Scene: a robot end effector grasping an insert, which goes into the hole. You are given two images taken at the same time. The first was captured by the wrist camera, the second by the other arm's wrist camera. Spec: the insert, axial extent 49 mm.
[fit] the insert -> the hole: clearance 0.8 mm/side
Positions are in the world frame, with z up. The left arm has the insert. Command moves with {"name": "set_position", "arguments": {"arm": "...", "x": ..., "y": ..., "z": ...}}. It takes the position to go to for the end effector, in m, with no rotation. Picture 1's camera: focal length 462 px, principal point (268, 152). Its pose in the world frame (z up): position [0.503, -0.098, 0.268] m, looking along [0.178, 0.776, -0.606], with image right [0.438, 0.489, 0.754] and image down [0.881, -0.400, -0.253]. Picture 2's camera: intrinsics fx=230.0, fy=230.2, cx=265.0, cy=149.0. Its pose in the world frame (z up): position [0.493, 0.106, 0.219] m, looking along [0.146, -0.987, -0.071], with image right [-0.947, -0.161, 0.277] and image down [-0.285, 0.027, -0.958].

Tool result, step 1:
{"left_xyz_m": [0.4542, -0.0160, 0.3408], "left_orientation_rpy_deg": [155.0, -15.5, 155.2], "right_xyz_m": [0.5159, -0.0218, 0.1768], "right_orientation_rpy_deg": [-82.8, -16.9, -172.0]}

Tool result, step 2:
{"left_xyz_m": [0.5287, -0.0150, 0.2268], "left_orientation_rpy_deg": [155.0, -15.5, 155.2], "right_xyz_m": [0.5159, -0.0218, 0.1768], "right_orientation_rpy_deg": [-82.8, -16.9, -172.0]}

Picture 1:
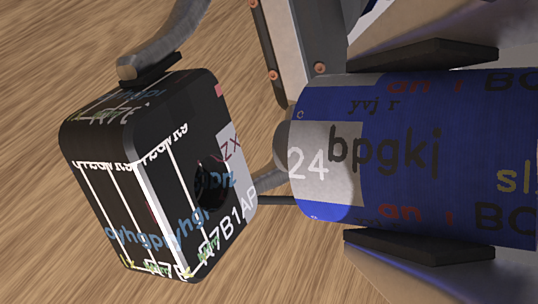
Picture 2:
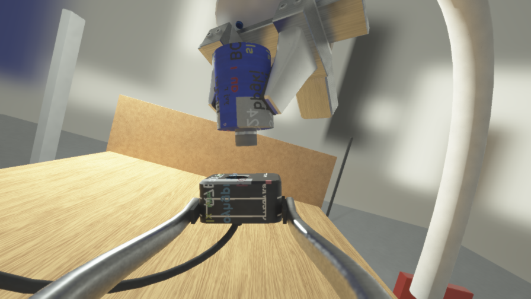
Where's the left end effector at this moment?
[0.5287, -0.0150, 0.2268]
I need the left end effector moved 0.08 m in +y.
{"name": "set_position", "arguments": {"arm": "left", "x": 0.5287, "y": 0.0650, "z": 0.2268}}
